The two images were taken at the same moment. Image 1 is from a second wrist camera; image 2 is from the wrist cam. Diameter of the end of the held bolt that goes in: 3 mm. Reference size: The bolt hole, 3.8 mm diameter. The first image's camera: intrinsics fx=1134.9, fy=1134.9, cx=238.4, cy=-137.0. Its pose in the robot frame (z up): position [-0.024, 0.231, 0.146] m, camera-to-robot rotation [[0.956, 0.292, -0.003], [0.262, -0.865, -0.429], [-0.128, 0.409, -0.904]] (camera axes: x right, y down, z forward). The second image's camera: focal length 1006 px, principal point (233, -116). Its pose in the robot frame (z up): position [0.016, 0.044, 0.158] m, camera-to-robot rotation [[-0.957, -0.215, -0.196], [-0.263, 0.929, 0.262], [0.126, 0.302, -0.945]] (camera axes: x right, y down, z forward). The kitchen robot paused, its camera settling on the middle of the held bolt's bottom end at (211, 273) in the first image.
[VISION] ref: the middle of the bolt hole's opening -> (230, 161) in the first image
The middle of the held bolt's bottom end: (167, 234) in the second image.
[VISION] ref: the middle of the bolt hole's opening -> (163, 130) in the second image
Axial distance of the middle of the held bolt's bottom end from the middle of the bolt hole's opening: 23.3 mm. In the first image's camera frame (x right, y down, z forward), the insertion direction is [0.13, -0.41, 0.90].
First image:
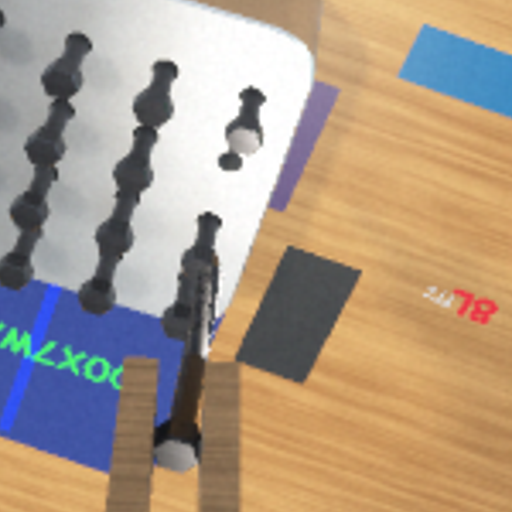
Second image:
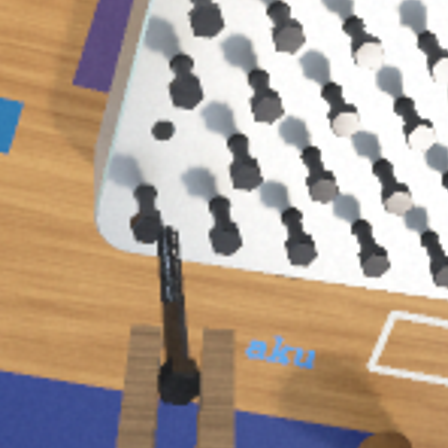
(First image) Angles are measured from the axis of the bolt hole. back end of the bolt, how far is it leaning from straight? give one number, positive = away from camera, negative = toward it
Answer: -3°

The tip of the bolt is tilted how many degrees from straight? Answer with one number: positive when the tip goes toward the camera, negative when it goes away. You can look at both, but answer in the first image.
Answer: -3°

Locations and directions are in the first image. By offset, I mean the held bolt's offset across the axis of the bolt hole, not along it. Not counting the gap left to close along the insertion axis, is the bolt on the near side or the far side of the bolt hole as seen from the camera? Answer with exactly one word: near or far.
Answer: near

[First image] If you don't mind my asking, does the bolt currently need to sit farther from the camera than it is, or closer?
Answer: farther
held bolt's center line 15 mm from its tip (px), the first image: (192, 369)
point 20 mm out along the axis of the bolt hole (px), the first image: (208, 264)
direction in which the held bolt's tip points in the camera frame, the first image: [0.11, -0.37, 0.92]
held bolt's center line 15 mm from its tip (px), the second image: (174, 316)
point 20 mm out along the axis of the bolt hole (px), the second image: (171, 207)
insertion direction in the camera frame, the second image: [-0.13, -0.30, 0.94]
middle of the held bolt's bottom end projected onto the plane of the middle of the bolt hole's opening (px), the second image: (158, 141)
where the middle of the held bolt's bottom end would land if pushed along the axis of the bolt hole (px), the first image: (236, 151)

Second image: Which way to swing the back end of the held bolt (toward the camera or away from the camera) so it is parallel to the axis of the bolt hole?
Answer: toward

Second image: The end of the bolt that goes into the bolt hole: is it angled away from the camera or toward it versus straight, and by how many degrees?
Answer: Toward the camera, 2°
